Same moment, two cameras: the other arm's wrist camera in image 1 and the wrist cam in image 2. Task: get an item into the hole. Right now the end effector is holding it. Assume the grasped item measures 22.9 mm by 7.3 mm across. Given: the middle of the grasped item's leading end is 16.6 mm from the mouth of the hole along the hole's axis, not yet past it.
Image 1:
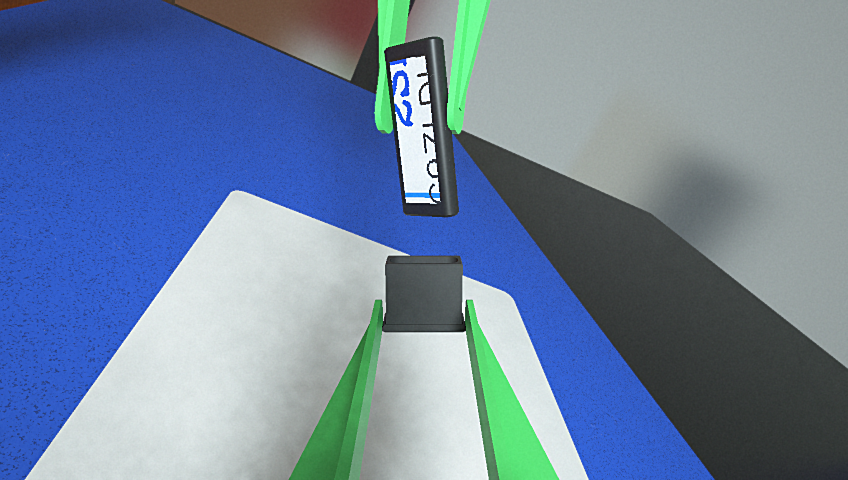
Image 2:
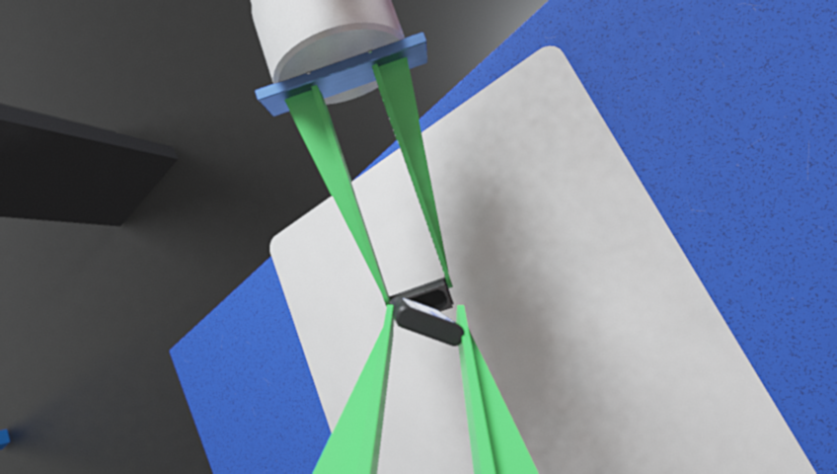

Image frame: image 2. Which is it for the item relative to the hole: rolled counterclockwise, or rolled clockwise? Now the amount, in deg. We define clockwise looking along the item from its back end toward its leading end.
39.2° clockwise

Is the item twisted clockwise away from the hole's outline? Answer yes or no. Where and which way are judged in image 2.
Yes

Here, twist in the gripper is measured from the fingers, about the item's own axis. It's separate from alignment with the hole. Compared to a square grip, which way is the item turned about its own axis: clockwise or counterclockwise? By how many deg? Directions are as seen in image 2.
20.0° clockwise

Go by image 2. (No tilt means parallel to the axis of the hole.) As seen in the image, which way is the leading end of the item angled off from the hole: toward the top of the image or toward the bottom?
bottom

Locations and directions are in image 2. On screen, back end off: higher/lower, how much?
Higher, 2.3°

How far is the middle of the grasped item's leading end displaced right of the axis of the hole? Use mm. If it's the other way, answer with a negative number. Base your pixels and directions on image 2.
-2.3

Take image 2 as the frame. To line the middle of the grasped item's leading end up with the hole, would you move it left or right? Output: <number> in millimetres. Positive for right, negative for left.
2.3

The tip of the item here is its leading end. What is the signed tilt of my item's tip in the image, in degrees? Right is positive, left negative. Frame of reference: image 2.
-5.7°

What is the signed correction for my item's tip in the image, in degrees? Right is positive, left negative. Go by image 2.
5.7°
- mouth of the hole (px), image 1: (424, 259)
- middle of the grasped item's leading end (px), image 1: (430, 214)
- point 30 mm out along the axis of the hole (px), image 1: (424, 177)
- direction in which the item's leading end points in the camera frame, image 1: [0.11, 0.97, 0.23]
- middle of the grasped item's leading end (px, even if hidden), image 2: (415, 311)
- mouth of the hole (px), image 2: (421, 305)
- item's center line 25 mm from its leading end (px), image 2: (420, 316)
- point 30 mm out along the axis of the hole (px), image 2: (420, 313)
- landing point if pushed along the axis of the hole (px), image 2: (416, 307)
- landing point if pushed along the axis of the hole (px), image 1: (430, 259)
